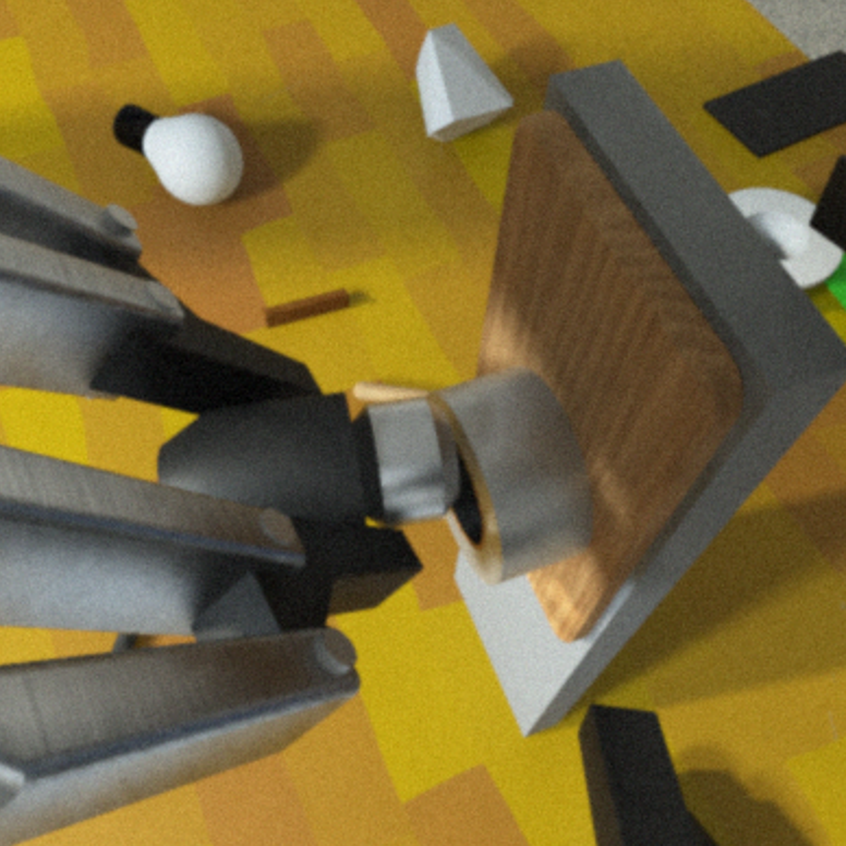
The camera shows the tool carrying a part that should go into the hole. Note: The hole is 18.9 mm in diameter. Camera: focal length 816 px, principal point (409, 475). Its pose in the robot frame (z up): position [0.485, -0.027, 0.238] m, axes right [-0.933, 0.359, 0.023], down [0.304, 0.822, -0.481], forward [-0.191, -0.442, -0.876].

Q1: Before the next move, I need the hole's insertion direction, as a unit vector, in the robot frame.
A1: [-1.00, 0.00, 0.00]
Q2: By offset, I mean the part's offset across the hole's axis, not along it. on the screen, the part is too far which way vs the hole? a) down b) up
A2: b
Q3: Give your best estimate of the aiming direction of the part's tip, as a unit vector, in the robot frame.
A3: [-0.98, 0.18, 0.00]
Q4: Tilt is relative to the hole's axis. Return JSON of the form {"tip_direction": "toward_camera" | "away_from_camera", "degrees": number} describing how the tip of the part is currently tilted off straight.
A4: {"tip_direction": "toward_camera", "degrees": 4}
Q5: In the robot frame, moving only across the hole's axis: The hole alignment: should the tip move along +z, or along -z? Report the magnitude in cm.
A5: -z, 1.16 cm
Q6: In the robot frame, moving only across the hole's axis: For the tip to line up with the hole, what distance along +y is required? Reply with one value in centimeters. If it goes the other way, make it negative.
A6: 0.04
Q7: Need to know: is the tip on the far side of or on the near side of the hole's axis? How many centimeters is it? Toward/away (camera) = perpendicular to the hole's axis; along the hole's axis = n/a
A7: Near side, 1.02 cm
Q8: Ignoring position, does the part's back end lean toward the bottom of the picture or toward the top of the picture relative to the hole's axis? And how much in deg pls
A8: Up, 9°
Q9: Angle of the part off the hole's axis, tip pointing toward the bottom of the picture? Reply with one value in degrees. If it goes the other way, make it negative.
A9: 9
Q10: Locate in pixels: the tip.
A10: (449, 455)
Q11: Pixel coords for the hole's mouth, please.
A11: (459, 489)
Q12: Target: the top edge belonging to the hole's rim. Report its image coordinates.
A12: (440, 433)
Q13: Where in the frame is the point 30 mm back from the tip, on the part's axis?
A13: (245, 486)
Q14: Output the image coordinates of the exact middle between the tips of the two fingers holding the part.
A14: (337, 479)
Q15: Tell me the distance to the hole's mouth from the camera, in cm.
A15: 13.1 cm
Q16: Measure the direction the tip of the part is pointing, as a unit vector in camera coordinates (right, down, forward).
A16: [0.98, -0.15, 0.11]
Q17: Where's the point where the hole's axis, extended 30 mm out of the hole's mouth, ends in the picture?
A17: (279, 549)
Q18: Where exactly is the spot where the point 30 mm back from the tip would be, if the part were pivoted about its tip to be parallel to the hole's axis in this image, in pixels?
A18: (252, 519)
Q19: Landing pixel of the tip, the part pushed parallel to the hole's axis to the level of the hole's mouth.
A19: (463, 450)
